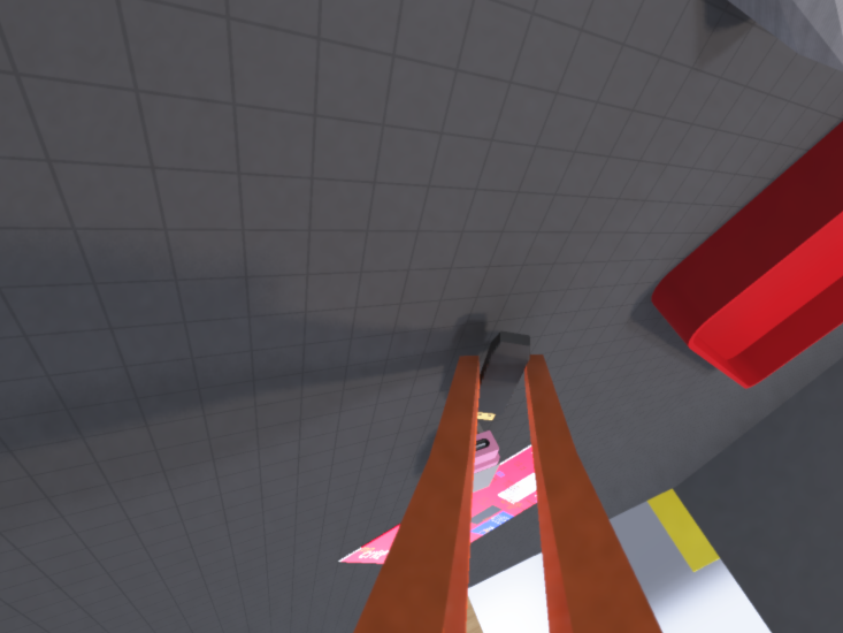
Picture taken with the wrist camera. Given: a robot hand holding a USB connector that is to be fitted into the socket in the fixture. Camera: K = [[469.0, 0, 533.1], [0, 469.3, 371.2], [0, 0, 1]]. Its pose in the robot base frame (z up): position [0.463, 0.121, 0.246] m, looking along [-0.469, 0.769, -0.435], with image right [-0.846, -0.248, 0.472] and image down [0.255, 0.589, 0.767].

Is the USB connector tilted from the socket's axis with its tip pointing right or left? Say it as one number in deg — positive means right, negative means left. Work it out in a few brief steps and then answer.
Tip at (482, 416)
30 mm back along its center line: (501, 371)
If it were straight, that would be at (500, 369)
The difference has a component of 1.6 px right
At about 2.99 px/mm, that's 1.6 / 2.99 = 0.5 mm
Its tail end leans asin(0.5 / 30) = 1° that way, so its tip points left
So: -1
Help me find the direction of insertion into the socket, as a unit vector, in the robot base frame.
[0.04, 1.00, 0.00]
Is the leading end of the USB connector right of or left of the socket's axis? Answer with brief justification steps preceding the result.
Tip at (482, 416), socket at (478, 445)
Gap along the axis ≈ 22.8 mm
Pushed straight in, it lands at (472, 445)
Its miss has a component of 6.1 px left
Scale that way ≈ 2.38 px/mm
Offset = 6.1 / 2.38 = 2.6 mm
So: left
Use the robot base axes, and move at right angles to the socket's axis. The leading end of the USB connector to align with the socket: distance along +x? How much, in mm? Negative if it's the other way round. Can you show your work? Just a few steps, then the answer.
Move right ≈ 2.6 mm, along [-0.72, 0.03, 0.69]
Move farther from the camera ≈ 1.2 mm, along [-0.69, 0.03, -0.72]
x: 2.6 × -0.72 + 1.2 × -0.69 = -2.7 mm
So: -2.7
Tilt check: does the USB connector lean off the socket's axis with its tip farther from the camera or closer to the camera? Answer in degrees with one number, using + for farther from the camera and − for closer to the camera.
1
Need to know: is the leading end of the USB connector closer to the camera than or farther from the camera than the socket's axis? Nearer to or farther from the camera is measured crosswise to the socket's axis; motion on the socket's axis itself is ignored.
closer
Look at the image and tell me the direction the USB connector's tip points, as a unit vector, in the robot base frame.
[0.04, 1.00, -0.03]
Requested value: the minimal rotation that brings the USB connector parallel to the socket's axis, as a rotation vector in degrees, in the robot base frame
[2, 0, 0]
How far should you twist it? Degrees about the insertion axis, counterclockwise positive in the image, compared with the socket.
+26
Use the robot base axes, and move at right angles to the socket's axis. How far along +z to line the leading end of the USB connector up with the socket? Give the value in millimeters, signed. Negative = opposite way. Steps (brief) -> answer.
Move right ≈ 2.6 mm, along [-0.72, 0.03, 0.69]
Move farther from the camera ≈ 1.2 mm, along [-0.69, 0.03, -0.72]
z: 2.6 × 0.69 + 1.2 × -0.72 = 0.9 mm
So: 0.9
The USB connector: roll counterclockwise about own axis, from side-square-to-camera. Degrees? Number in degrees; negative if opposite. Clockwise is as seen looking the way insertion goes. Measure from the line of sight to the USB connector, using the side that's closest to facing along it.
19
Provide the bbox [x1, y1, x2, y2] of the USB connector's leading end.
[472, 413, 493, 420]
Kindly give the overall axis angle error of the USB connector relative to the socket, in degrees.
2°
